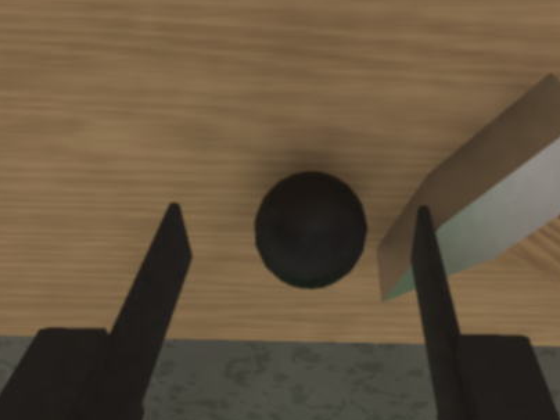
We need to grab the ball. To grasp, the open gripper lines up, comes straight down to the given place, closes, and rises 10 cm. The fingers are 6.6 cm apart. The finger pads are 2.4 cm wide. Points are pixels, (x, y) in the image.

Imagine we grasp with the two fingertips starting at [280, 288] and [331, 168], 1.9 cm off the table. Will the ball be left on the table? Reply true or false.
false
